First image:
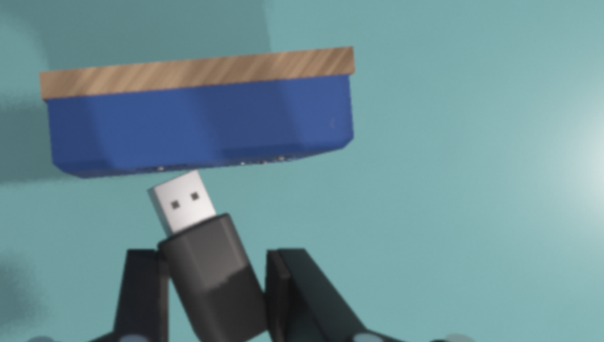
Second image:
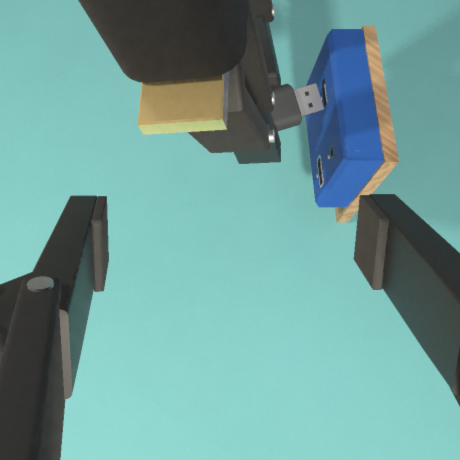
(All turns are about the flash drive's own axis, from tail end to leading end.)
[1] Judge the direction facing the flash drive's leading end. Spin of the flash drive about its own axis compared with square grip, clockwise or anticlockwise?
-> Anticlockwise
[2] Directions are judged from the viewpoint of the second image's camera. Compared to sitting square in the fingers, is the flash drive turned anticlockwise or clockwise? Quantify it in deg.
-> Clockwise, 21°
